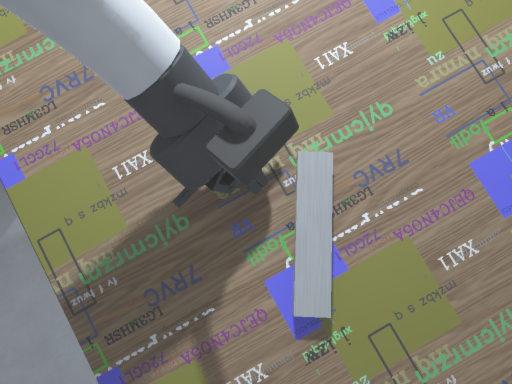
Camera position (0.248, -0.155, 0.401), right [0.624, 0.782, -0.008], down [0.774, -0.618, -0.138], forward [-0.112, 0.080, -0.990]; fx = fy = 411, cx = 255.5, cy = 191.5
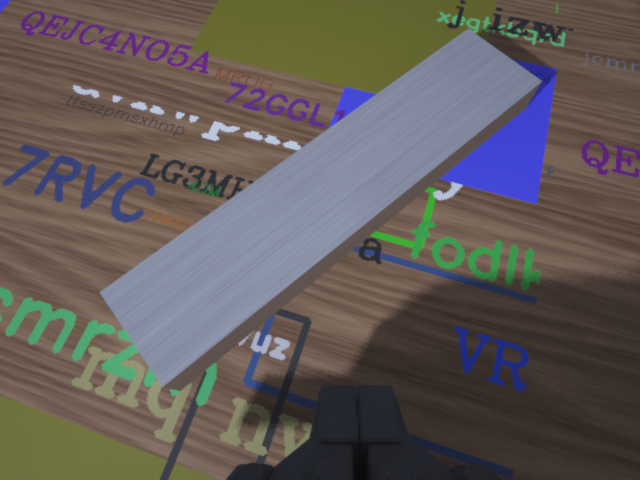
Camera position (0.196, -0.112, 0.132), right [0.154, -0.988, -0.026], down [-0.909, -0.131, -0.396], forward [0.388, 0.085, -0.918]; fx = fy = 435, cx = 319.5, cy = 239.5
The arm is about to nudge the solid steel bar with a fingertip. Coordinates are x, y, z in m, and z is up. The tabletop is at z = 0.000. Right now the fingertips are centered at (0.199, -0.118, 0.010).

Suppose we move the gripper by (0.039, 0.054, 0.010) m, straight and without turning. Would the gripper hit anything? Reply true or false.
true

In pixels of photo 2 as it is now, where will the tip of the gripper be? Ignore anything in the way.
(183, 240)
